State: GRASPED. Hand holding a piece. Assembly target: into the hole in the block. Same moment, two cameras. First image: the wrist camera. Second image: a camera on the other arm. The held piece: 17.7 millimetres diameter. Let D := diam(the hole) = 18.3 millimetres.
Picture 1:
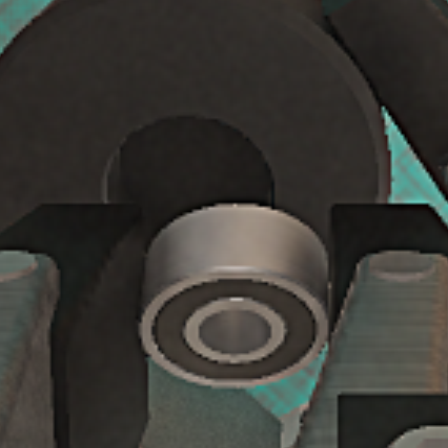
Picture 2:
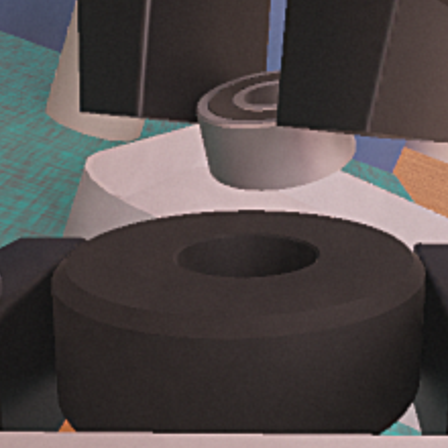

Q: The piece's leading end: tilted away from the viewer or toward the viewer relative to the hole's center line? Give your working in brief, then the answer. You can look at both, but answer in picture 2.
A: If it were straight, the piece would be seen about 81° from end-on
It's seen about 65° from end-on
Its back end leans 81 - 65 = 16° toward the viewer, so its leading end points away from the viewer
So: away
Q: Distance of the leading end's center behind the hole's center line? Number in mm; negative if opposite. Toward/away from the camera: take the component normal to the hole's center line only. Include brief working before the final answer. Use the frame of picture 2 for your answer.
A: Picture 2: leading end at [282, 154], hole at [247, 252]
Picture 1: leading end at [237, 268], hole at [189, 193]
Let g be the gap along the axis, d the offset away from picture 2's camera, and s the offset to the right in picture 2
s ≈ 4.3 mm
In picture 2 it looks 11.7 mm out along the axis: 0.95 g + 0.3 d - 0.01 s = 11.7
In picture 1 it looks 6.5 mm across the axis (right is positive): -0.8 d + 0.6 s = 6.5
Solving: g = 13.9 mm, d = -4.9 mm
So: -4.9
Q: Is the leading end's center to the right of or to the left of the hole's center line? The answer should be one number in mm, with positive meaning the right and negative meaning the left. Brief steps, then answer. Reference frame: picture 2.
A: Leading end at [282, 154], hole at [247, 252]
Gap along the axis ≈ 13.8 mm
Pushed straight in, it lands at [281, 264]
Its miss has a component of 33.5 px to the right
Scale that way ≈ 7.88 px/mm
Offset = 33.5 / 7.88 = 4.3 mm
So: 4.3
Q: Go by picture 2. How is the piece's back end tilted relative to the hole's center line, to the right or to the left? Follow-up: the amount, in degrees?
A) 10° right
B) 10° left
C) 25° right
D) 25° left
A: B
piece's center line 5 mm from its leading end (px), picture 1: [236, 308]
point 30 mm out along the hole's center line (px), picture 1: [143, 353]
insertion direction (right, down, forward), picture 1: [-0.03, -0.31, 0.95]
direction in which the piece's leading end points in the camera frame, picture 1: [-0.06, -0.60, 0.79]
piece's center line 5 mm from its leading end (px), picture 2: [275, 115]
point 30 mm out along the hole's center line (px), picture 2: [247, 18]
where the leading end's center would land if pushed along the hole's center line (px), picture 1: [246, 205]
